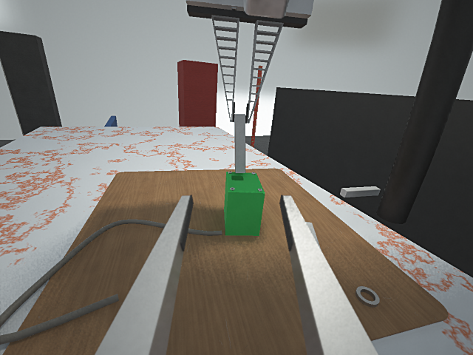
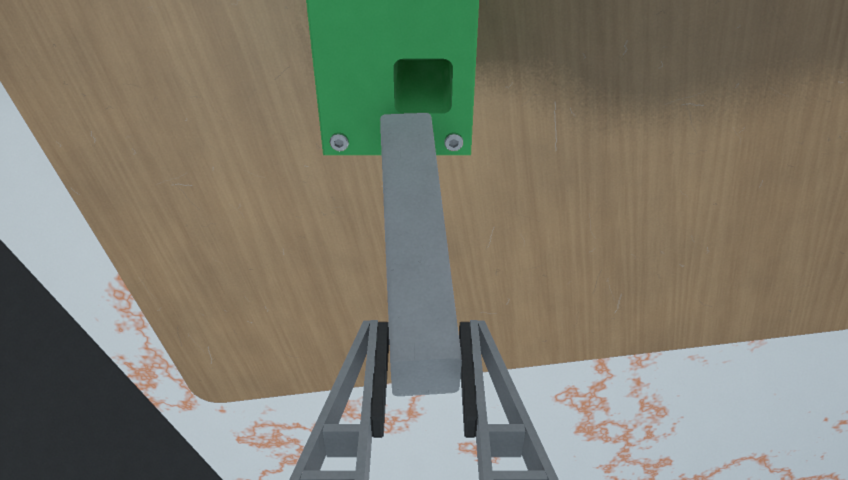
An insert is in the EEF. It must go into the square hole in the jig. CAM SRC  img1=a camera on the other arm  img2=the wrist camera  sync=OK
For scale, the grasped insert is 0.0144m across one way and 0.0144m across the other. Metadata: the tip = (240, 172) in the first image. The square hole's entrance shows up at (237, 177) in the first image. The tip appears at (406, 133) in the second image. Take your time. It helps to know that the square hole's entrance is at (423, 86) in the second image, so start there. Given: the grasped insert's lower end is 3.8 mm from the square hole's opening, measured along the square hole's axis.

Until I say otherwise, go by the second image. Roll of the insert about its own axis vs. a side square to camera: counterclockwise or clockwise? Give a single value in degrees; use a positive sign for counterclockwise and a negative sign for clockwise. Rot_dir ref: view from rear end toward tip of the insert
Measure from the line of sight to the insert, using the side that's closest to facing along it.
-3
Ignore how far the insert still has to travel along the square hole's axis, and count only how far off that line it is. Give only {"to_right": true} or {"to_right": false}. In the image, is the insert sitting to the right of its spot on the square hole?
{"to_right": false}
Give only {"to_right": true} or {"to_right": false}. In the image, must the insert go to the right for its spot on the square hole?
{"to_right": true}
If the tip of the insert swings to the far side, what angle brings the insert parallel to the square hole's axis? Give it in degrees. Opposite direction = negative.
11
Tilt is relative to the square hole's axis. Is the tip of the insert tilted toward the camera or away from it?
toward
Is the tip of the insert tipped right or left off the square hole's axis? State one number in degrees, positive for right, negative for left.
-4
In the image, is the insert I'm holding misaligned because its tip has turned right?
No
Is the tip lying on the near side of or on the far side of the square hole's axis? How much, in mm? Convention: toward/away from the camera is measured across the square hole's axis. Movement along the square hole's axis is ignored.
far side, 12.8 mm
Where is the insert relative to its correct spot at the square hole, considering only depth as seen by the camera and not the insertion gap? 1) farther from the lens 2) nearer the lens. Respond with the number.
1
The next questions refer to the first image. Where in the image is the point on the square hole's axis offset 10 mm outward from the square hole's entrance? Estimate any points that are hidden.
(237, 171)
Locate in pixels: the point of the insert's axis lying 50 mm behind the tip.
(239, 136)
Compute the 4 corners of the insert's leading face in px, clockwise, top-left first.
(234, 171), (244, 171), (245, 172), (235, 173)
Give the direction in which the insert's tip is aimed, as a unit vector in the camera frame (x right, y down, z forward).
[0.01, 0.98, 0.21]
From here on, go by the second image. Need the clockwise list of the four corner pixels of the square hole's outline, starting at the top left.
(393, 58), (453, 58), (451, 113), (394, 113)
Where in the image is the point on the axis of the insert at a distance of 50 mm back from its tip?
(417, 269)
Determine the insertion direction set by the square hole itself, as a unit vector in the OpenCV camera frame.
[0.00, -0.61, 0.79]
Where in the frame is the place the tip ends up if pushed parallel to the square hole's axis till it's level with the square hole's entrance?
(406, 127)
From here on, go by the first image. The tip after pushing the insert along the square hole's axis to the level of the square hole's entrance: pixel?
(240, 174)
